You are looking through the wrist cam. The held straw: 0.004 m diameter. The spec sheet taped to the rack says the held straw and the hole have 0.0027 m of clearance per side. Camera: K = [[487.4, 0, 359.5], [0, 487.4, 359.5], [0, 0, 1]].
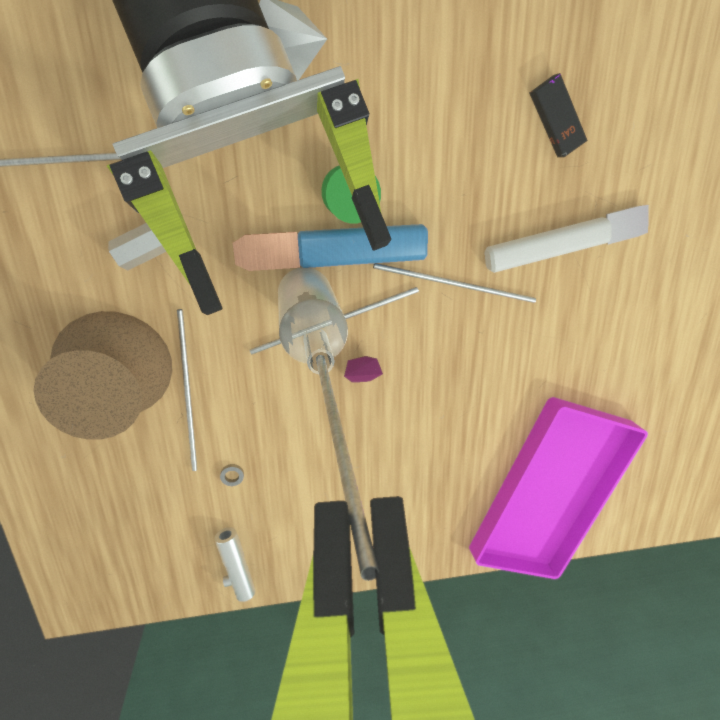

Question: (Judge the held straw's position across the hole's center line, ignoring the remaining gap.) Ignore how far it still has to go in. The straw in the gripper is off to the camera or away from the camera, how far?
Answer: To the camera, 1.6 mm.

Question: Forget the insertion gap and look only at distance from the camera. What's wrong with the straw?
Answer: Too close to the camera.

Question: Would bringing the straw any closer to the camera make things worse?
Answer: Yes
